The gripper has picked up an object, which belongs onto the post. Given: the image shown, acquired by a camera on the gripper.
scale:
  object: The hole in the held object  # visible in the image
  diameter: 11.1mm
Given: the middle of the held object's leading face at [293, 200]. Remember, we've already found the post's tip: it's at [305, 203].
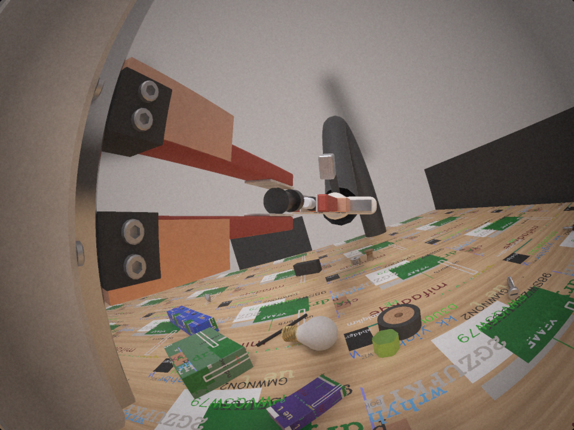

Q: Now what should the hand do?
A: Swing the object's back end 3 degrees toward the top of the picture, pivoting on its leading end. Shift the object 1 mm toward the bottom of the picture and 1 mm nearer to the camera. Then guide it straight on.
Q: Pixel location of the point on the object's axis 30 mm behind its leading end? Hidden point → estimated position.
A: [277, 201]
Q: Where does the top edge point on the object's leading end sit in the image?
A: [294, 189]
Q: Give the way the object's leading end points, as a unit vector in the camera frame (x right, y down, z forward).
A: [0.37, -0.07, 0.93]
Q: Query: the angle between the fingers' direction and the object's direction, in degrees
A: 5 degrees
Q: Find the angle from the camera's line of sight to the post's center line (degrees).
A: 17 degrees
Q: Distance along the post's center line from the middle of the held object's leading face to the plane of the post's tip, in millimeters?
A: Can't tell exactly at this size: about 12 to 32 mm. A closer look would settle it.
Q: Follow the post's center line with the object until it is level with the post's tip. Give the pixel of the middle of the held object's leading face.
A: [304, 201]
